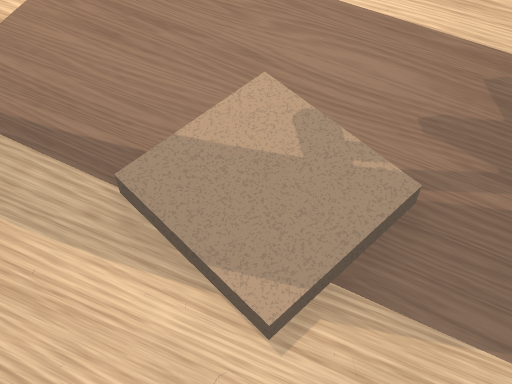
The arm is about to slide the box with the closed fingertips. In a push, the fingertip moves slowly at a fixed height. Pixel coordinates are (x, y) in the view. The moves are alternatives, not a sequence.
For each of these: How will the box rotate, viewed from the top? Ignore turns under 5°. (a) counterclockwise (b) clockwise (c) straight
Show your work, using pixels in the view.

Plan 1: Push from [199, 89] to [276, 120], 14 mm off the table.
Center of mass: [266, 189]
Looking along the push, its line passes 71 mm left of the center of mass.
Pushing on the left turns it clockwise.
Answer: b

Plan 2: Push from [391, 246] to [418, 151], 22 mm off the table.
Center of mass: [266, 189]
Looking along the push, its line passes 109 mm right of the center of mass.
Pushing on the right turns it counterclockwise.
Answer: a

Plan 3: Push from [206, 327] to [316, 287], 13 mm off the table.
Center of mass: [266, 189]
Looking along the push, its line passes 97 mm right of the center of mass.
Pushing on the right turns it counterclockwise.
Answer: a

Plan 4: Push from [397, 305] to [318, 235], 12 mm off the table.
Center of mass: [266, 189]
Looking along the push, its line passes 1 mm right of the center of mass.
That leaves almost no lever to turn it.
Answer: c

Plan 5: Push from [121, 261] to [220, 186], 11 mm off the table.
Center of mass: [266, 189]
Looking along the push, its line passes 30 mm left of the center of mass.
Pushing on the left turns it clockwise.
Answer: b
